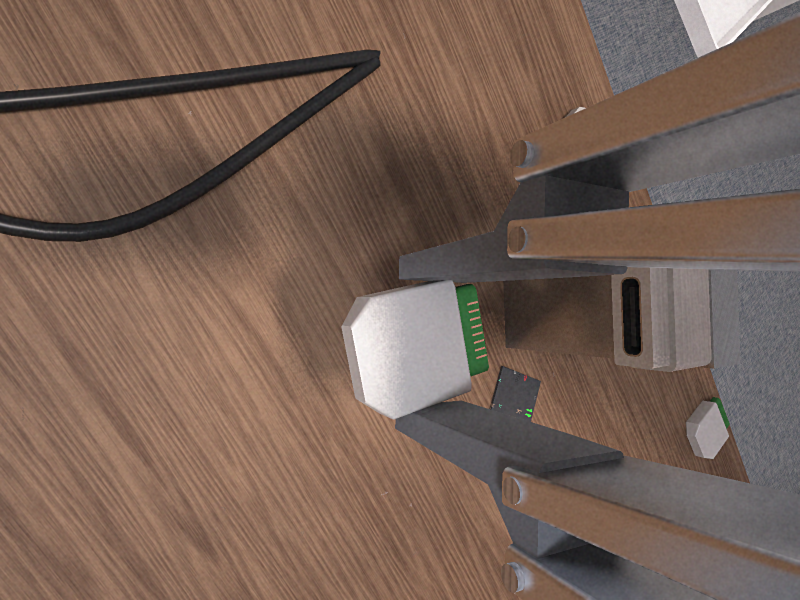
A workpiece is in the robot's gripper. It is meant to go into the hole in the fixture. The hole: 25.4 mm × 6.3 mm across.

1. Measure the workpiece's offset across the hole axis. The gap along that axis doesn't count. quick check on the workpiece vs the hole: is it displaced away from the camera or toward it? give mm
away from the camera, 4.0 mm
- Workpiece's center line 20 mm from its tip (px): (416, 345)
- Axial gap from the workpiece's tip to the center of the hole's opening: 62.1 mm
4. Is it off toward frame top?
Yes
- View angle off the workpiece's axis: 54 deg
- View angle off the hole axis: 36 deg
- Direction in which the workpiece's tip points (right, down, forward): [0.86, -0.20, 0.47]
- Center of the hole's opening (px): (631, 316)
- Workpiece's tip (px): (476, 327)
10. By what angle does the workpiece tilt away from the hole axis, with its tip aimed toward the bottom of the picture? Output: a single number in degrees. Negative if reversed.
-9
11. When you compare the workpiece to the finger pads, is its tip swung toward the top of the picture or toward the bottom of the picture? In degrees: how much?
13 deg up
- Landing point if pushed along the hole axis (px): (620, 315)
